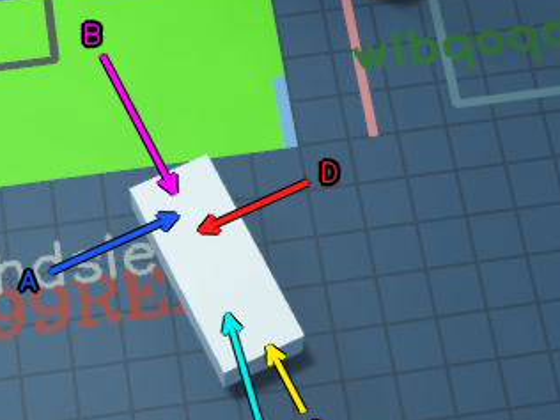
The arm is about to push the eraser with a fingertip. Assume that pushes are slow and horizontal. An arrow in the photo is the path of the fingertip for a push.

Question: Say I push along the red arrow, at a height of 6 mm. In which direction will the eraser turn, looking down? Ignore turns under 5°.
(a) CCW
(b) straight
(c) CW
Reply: a
